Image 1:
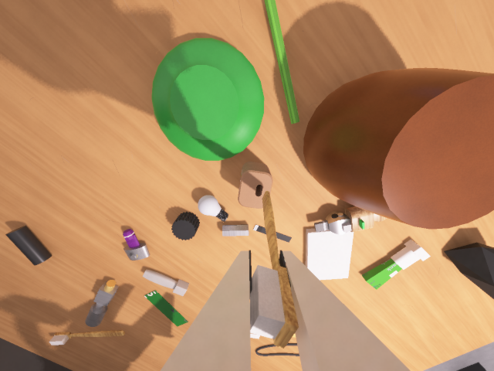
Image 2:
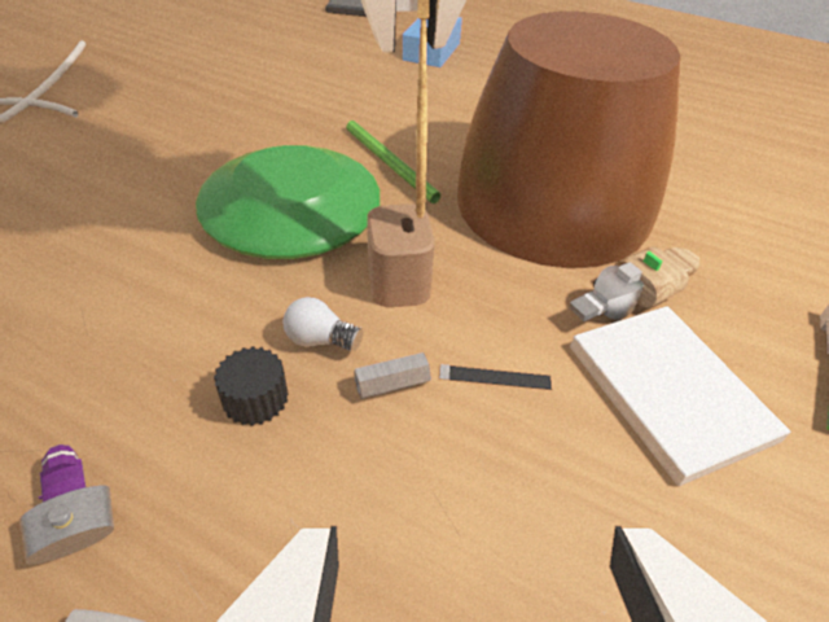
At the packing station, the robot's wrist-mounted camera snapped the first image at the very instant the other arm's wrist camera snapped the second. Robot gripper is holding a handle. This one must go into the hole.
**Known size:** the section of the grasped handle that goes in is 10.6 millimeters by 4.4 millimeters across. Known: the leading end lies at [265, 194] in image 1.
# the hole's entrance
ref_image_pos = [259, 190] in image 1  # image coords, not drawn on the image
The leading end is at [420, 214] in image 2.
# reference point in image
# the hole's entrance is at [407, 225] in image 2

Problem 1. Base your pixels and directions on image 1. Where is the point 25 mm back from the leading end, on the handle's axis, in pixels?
[267, 206]
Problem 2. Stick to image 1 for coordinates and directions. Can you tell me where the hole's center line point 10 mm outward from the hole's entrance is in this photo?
[259, 194]
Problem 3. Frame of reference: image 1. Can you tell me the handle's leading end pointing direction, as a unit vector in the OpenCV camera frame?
[0.04, -0.35, 0.94]
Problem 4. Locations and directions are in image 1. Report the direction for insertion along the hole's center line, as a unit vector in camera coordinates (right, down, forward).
[0.01, -0.35, 0.94]
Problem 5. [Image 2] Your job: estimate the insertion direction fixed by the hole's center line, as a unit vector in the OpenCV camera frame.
[-0.04, 0.70, 0.72]
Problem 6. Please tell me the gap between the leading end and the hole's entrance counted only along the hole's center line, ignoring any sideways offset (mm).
6.1
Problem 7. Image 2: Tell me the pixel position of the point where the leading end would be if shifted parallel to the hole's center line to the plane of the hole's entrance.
[419, 224]
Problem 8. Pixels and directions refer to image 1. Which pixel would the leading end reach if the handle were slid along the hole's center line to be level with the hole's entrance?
[265, 191]
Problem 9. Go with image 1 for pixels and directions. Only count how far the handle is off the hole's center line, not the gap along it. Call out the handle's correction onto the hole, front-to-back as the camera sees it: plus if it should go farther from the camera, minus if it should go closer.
-2.2 mm
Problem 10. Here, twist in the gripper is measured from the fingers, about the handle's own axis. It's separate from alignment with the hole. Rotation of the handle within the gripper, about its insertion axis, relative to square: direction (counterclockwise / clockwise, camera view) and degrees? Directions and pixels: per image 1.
clockwise, 19°
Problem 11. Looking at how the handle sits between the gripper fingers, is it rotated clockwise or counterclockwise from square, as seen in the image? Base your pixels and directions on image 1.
Clockwise
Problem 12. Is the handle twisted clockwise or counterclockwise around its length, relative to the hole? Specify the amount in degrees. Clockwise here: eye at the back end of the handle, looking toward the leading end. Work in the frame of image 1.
10° clockwise
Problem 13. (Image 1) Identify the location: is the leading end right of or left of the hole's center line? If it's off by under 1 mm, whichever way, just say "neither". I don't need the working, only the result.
Right
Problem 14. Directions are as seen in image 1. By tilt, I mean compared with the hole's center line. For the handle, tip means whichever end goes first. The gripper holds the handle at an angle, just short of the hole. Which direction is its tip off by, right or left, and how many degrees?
Right, 2 degrees
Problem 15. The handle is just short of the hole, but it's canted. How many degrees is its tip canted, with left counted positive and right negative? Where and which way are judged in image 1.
-2°
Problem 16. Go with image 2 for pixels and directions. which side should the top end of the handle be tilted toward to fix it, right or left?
right
